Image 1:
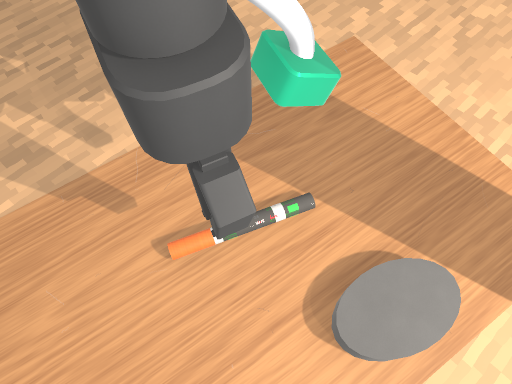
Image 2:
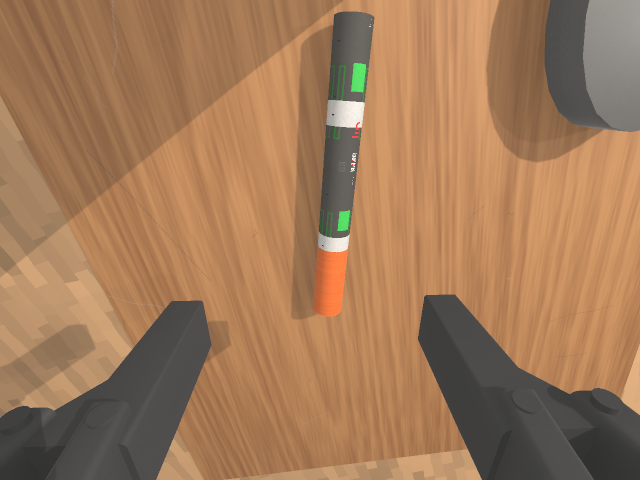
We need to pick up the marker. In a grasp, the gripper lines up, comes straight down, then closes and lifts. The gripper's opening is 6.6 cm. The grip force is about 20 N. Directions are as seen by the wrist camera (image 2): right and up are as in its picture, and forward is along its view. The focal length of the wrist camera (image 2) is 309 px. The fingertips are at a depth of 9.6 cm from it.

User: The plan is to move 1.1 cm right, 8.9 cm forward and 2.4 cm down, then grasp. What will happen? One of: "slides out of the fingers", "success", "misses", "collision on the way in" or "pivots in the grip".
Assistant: misses

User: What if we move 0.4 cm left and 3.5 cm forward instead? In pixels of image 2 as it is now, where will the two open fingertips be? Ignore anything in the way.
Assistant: (228, 301) and (384, 297)

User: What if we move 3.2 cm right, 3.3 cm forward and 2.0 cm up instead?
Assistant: (314, 254) and (471, 251)

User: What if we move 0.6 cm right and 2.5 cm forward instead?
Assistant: (247, 306) and (416, 302)

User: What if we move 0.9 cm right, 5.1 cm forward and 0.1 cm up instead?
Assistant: (266, 291) and (404, 288)
